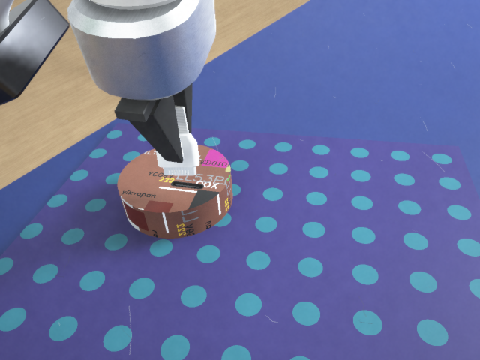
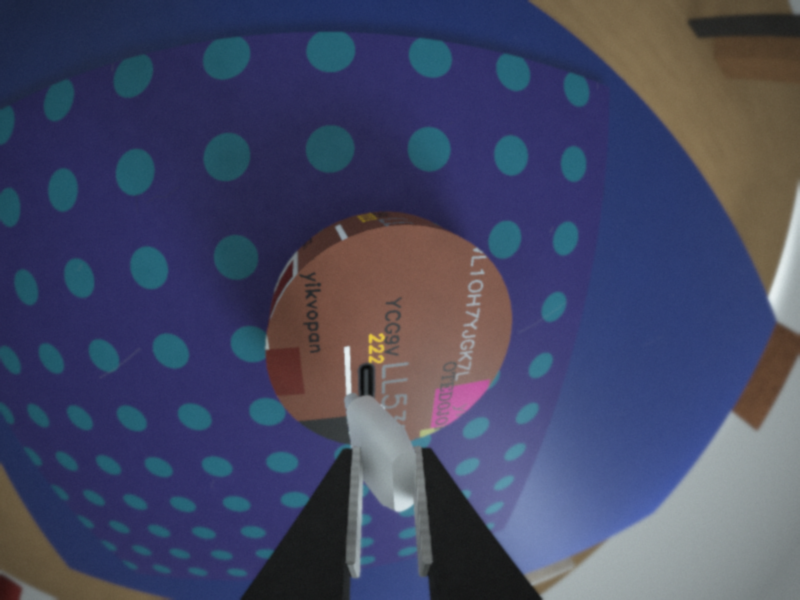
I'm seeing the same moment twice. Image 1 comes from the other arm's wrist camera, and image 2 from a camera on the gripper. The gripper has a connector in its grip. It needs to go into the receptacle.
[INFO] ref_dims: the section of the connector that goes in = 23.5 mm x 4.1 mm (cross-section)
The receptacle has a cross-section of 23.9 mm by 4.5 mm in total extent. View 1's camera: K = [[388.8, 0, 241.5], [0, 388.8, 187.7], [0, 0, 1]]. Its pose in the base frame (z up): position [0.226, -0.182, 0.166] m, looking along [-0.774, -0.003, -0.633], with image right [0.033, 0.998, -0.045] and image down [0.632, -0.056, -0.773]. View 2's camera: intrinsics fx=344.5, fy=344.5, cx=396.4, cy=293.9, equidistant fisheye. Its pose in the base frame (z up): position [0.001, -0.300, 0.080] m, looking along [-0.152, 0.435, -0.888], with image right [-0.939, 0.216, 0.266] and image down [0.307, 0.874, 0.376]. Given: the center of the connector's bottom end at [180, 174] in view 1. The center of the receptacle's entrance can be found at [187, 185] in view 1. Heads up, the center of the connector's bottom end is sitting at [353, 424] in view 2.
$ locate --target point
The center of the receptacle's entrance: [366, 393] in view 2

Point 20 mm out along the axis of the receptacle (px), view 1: [183, 163]
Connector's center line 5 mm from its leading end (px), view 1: [179, 167]
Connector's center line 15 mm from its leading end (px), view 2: [378, 453]
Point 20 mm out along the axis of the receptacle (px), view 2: [380, 433]
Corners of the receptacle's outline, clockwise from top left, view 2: [359, 365], [373, 363], [373, 417], [361, 419]
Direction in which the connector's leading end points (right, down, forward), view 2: [-0.53, -0.25, 0.81]
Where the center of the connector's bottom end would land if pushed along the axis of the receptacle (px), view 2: [346, 394]
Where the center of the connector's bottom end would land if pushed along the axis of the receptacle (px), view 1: [183, 191]
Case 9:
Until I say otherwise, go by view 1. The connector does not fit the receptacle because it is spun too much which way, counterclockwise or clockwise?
counterclockwise
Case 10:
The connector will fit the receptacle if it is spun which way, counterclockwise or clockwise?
clockwise
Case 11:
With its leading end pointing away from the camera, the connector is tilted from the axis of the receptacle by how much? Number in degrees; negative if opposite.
-17.2
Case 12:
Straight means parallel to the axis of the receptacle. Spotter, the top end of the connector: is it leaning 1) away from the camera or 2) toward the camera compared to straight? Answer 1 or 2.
1
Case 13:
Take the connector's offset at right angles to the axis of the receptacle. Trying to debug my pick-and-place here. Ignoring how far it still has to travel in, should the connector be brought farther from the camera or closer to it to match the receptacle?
Farther
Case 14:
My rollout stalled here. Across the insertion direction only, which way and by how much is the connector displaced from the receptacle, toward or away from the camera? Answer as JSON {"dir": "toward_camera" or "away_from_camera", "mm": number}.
{"dir": "toward_camera", "mm": 6.1}
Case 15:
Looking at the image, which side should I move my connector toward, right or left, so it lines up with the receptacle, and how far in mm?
Right, 3.5 mm
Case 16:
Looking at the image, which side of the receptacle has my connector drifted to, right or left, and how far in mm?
Left, 3.5 mm
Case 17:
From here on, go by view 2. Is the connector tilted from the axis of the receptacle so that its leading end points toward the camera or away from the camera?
Away
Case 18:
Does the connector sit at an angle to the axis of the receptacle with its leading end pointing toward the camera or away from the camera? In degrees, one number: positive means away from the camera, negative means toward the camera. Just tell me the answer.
2.8
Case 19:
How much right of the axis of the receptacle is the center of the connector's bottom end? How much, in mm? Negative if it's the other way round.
-6.8
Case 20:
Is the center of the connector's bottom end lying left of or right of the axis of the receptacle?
Left
